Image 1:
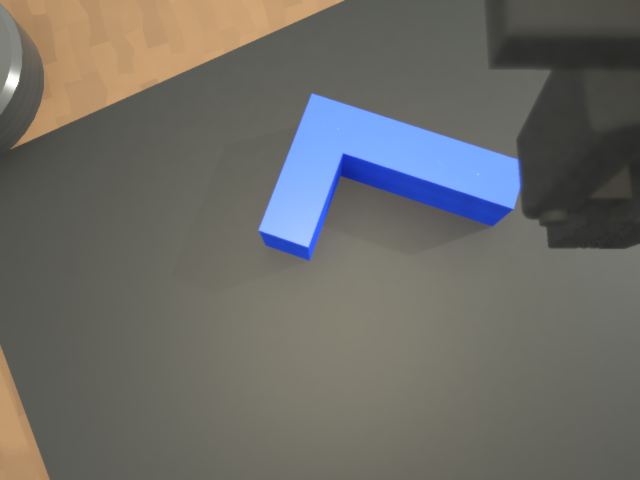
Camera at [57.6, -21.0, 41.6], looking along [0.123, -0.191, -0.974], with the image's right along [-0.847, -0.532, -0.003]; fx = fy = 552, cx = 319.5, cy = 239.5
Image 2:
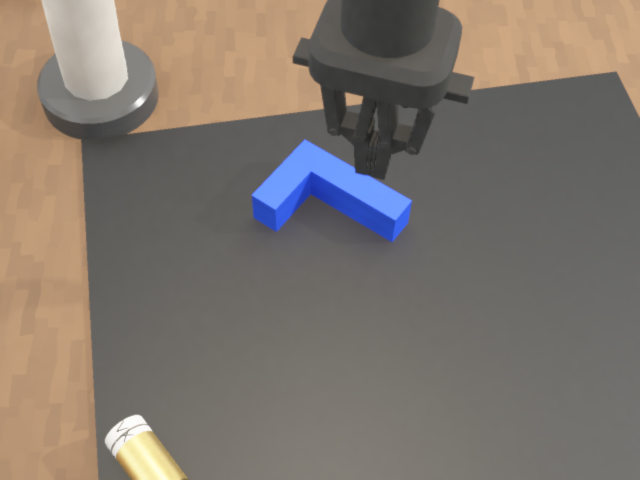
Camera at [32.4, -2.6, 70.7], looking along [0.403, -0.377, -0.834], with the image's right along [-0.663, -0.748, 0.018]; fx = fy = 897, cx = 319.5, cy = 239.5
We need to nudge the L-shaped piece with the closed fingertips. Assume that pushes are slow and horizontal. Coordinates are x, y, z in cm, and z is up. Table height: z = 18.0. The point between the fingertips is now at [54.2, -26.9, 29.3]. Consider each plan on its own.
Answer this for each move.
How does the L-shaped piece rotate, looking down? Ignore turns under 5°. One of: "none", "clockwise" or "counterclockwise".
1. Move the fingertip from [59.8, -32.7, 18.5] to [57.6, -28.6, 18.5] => clockwise
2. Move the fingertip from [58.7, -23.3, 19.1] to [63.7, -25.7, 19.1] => clockwise
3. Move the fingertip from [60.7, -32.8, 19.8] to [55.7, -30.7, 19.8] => clockwise
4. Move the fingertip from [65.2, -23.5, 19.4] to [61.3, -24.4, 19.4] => counterclockwise
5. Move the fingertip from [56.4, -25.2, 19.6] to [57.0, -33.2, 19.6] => counterclockwise
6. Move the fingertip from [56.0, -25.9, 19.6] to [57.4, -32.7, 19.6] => counterclockwise
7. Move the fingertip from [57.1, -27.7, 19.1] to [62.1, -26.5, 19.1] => clockwise
